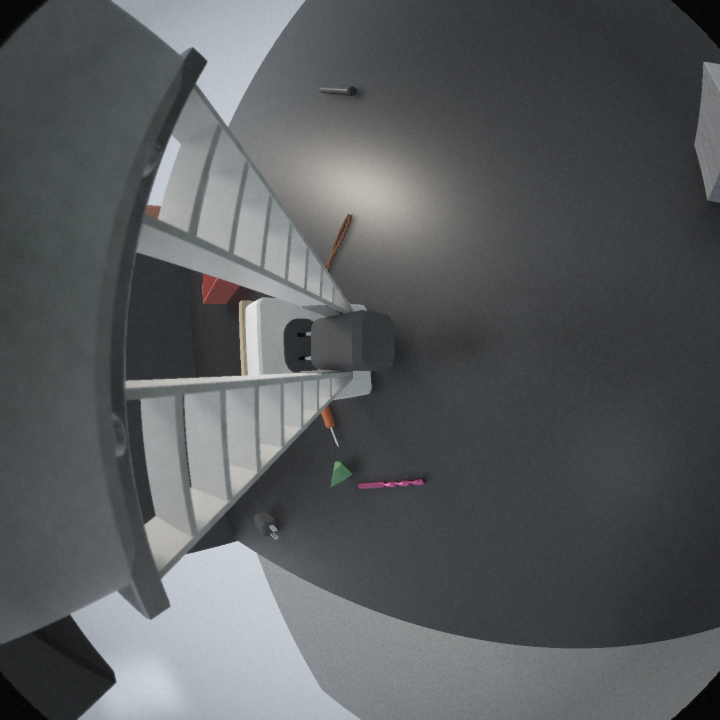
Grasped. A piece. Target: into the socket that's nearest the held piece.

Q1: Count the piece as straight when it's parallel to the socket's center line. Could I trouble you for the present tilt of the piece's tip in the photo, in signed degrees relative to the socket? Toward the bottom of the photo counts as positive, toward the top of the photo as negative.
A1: -1.6°
